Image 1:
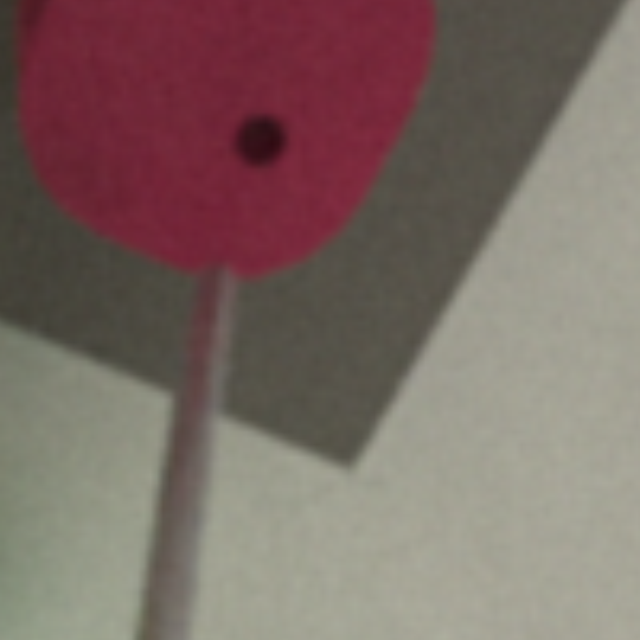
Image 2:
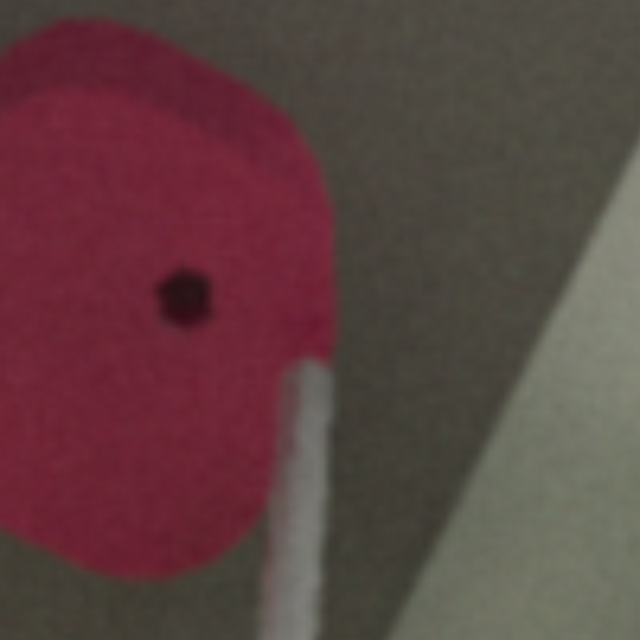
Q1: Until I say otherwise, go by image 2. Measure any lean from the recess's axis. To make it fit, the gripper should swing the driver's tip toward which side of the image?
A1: Left
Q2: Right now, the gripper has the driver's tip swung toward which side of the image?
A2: Right
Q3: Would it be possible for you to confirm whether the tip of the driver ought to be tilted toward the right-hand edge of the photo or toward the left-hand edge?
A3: It ought to be tilted toward the left-hand edge.
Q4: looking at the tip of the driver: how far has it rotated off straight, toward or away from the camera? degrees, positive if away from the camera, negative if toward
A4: -8°
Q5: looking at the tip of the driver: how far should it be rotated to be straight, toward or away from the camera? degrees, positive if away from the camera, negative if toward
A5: +8°
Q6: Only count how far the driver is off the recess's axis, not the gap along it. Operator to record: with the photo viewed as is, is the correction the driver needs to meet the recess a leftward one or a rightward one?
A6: Leftward
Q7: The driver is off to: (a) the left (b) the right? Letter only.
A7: b
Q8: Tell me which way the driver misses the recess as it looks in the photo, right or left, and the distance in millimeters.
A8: Right, 7 millimeters
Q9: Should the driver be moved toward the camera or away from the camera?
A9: toward the camera
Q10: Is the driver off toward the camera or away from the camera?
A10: away from the camera
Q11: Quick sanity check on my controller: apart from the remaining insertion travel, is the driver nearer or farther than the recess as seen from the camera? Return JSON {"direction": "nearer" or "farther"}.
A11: {"direction": "farther"}
